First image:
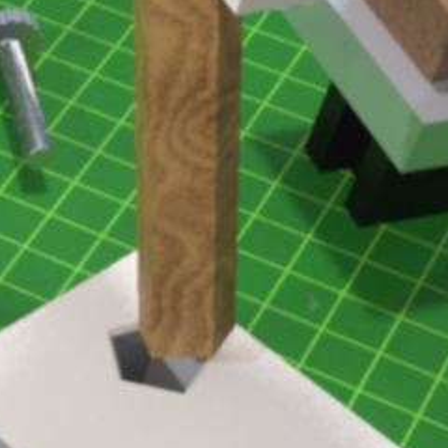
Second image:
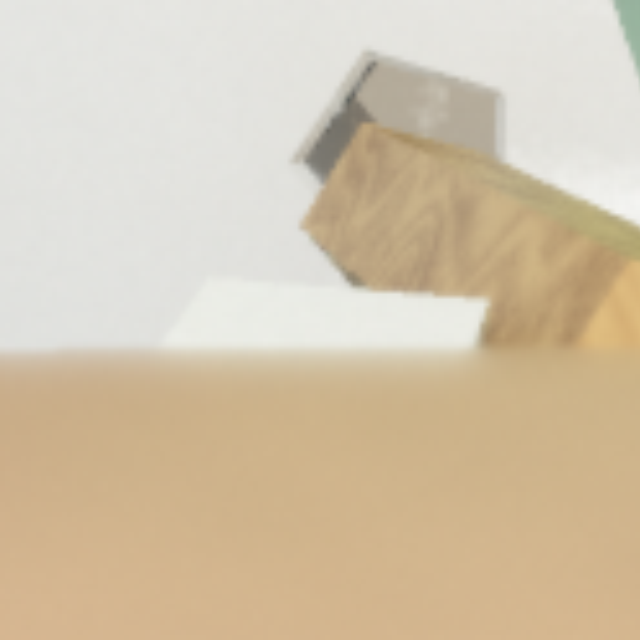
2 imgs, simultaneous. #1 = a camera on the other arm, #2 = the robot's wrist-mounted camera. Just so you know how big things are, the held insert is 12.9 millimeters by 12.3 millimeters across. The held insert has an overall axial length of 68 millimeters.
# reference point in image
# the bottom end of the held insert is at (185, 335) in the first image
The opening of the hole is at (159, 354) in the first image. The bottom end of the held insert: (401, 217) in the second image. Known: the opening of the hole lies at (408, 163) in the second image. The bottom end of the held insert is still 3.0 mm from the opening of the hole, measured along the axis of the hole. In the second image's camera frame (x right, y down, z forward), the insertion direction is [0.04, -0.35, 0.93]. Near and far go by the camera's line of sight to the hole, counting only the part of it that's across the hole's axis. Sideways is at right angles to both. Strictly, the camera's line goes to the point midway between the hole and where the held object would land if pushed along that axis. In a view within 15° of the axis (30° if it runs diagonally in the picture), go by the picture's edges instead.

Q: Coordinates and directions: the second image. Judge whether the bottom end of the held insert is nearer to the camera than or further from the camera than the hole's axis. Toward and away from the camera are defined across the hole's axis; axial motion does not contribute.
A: further
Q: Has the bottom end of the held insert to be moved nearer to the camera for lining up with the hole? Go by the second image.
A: yes
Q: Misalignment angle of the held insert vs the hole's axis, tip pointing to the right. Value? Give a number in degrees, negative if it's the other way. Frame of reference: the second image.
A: -11.7
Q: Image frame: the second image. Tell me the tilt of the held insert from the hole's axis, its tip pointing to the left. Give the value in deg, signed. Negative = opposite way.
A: 11.7
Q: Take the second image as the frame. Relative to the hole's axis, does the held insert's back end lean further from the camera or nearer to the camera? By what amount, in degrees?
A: 15.2 deg nearer
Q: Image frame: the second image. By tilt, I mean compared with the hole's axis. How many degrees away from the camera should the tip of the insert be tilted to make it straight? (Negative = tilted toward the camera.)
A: -15.2°
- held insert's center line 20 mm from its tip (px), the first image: (185, 205)
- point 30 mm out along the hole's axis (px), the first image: (221, 186)
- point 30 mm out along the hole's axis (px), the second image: (337, 281)
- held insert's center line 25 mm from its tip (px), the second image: (477, 268)
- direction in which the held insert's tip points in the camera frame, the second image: [-0.26, -0.23, 0.94]
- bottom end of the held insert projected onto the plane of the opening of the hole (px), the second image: (407, 206)
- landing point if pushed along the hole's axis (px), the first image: (179, 350)
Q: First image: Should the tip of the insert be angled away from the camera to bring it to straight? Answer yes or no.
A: yes
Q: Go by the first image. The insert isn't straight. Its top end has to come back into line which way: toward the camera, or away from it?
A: toward
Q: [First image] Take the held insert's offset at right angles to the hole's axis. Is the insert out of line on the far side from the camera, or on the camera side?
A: On the far side from the camera, 2 mm.
